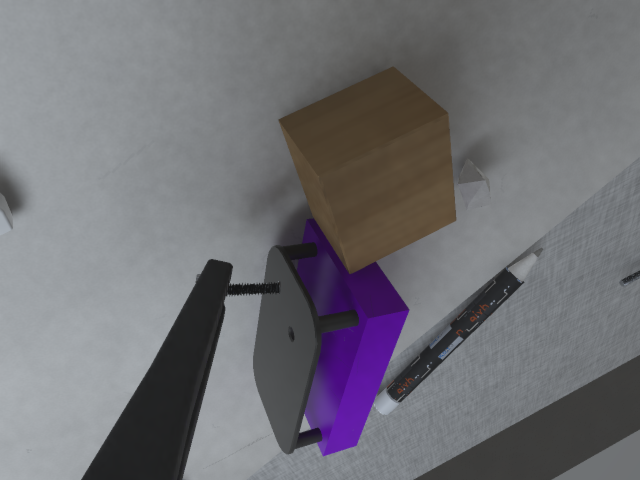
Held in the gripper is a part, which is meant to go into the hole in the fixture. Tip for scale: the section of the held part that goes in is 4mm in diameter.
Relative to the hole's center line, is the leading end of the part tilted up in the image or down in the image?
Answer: down

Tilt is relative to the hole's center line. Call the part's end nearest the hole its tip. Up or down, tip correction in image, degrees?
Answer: Up 8°

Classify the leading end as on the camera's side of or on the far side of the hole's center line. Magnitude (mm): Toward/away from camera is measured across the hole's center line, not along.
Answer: 16.3 mm to the camera's side

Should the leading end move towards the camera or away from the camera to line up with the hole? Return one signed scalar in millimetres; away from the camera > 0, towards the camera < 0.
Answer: 16.3

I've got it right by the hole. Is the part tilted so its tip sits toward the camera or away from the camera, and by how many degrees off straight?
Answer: Tip toward the camera, 17°

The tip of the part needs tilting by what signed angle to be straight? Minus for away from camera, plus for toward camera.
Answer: -17°

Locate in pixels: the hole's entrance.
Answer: x=291, y=334

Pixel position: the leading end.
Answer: x=280, y=287

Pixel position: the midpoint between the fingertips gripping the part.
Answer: x=216, y=288

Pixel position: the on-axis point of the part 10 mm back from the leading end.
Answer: x=245, y=289

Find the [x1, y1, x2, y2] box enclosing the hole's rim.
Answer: [288, 327, 293, 340]

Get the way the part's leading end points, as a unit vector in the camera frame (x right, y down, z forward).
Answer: [0.99, -0.03, 0.10]

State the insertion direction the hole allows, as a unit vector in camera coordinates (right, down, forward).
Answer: [0.91, -0.12, 0.40]

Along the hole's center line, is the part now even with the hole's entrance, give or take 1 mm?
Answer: no

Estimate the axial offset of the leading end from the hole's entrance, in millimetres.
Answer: 6.4

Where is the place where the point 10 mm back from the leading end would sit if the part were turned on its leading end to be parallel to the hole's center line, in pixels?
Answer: x=246, y=293

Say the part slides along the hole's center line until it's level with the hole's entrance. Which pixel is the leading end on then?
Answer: x=301, y=284
